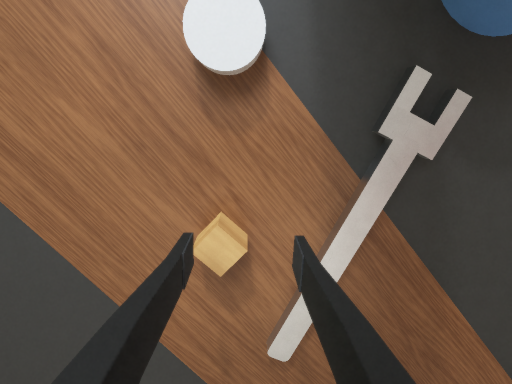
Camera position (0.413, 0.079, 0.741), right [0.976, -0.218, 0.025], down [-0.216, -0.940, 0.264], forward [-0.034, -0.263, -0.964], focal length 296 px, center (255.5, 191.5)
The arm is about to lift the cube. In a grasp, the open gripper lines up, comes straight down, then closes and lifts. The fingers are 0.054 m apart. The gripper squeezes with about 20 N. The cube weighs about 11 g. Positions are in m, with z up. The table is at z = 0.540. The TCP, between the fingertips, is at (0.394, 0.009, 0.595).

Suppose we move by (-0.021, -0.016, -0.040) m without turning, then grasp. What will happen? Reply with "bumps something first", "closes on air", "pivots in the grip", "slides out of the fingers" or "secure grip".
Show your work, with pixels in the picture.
Open fingertips: (181, 249) and (259, 251)
Their height above the table: 0.015 m
Way in: clear.
The fingers overlap it by 0.012 m from their tips.
Width at the pads: 0.036 m
Once gripped, the pads press on it head-on.
Weight: about 11 g
Center of mass: (220, 243), 0.004 m horizontally from the middle of where it's gripped
The pads can hold that.
Answer: secure grip

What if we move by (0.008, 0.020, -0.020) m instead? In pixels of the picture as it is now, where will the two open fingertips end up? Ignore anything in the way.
(203, 200) and (295, 203)

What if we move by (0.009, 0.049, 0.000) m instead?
(184, 157) and (292, 161)

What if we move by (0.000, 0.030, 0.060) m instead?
(133, 248) and (303, 253)

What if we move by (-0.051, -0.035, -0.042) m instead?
(147, 280) and (223, 282)

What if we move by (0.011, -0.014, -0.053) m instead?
(227, 229) and (301, 232)

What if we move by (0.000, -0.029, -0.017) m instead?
(211, 277) and (297, 279)

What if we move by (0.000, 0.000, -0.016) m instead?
(198, 236) and (289, 238)

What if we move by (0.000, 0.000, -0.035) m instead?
(203, 224) and (285, 227)
